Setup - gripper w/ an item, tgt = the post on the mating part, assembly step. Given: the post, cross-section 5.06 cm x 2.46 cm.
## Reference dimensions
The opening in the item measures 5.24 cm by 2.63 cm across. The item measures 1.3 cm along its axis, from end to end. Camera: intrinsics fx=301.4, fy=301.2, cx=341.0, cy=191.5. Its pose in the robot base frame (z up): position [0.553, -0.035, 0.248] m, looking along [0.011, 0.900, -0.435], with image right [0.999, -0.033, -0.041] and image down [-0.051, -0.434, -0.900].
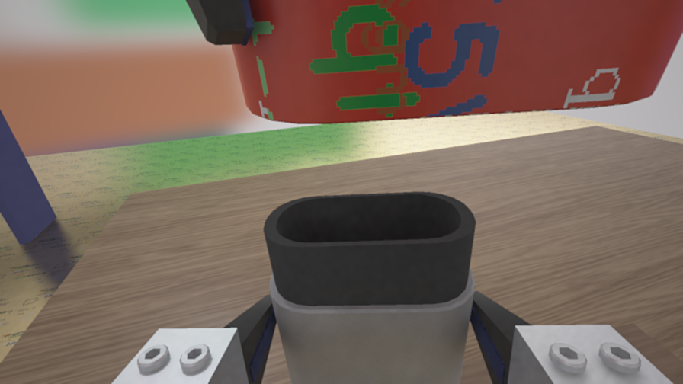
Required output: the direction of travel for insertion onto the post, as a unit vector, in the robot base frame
[0.03, 0.00, -1.00]
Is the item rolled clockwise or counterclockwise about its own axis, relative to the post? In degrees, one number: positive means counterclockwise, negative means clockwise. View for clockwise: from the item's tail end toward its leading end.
1
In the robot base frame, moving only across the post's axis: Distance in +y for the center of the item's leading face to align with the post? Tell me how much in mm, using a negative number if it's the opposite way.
16.6
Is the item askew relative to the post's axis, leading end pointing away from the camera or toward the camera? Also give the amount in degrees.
Away, 6°
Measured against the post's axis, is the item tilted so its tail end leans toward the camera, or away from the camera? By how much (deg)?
Toward, 6°
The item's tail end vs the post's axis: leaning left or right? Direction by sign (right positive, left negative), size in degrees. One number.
1
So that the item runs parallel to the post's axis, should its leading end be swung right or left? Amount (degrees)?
Right, 1°
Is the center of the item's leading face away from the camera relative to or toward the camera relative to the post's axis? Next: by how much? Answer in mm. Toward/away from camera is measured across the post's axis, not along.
Toward, 14.7 mm
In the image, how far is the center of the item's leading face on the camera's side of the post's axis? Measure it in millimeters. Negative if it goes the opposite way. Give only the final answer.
14.7
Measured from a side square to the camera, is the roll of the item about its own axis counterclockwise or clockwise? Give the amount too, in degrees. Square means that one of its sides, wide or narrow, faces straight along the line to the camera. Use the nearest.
Counterclockwise, 14°
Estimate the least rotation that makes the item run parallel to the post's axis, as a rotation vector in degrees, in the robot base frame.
[-6, 0, 0]
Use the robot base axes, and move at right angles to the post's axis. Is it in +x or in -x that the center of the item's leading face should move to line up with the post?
-x
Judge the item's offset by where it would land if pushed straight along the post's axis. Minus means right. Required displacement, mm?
12.0 mm
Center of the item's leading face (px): x=430, y=86
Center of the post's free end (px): x=366, y=215
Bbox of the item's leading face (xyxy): [247, 62, 651, 124]
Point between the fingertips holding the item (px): x=443, y=31
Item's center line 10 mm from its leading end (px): x=436, y=10
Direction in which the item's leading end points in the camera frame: [0.07, 0.85, 0.53]
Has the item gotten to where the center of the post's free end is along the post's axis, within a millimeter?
No
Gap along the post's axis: 31.5 mm
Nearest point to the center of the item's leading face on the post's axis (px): x=360, y=80
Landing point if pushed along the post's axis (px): x=421, y=254
